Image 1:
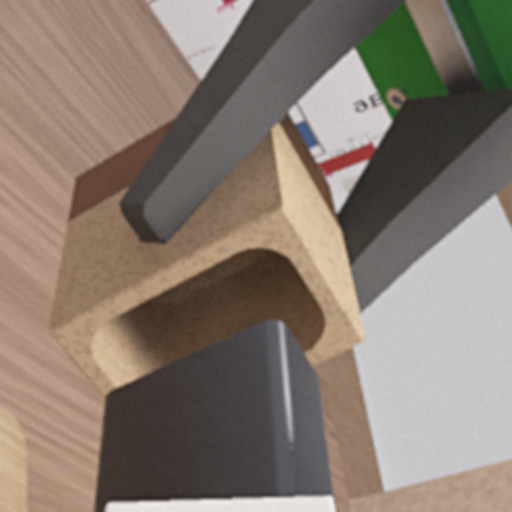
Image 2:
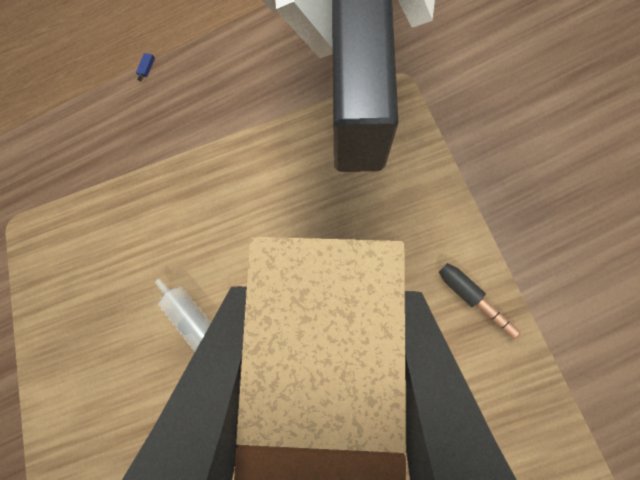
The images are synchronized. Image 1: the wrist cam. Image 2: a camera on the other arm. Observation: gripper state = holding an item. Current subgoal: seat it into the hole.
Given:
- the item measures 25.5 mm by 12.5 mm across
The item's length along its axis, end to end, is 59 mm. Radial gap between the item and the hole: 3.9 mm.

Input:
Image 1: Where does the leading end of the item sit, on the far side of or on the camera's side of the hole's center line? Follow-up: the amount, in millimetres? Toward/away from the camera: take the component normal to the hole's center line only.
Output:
8.2 mm to the camera's side
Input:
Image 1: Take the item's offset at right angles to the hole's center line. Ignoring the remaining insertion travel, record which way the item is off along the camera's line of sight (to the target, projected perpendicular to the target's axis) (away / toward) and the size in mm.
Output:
Toward, 8.2 mm
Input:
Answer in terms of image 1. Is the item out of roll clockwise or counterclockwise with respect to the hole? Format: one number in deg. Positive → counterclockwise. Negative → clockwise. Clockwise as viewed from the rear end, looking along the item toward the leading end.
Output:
-1
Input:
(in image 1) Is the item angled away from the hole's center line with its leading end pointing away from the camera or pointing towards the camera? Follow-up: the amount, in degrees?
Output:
3° towards
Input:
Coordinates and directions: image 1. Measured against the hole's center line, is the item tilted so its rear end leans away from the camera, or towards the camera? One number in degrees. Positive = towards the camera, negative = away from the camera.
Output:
-3
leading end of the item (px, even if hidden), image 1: (210, 386)
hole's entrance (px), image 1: (207, 337)
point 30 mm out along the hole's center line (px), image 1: (211, 475)
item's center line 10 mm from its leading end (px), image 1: (210, 441)
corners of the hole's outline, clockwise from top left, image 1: (75, 337), (274, 232), (339, 336), (149, 427)
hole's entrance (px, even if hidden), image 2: (326, 254)
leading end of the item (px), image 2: (362, 151)
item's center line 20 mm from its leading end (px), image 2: (360, 69)
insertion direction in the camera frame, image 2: [-0.04, 0.98, -0.19]
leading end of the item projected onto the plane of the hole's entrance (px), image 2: (361, 253)
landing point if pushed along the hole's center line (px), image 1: (207, 289)
